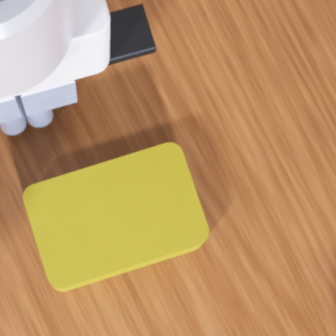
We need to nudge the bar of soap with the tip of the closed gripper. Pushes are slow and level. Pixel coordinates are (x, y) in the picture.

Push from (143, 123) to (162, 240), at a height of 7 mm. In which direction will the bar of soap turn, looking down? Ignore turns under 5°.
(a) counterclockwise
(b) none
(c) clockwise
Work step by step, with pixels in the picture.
In the picture, it goes mostly down.
The center of mass is at (115, 218).
The push's line passes right of the center of mass.
Pushing down, right of the center of mass, turns it clockwise.
Answer: c
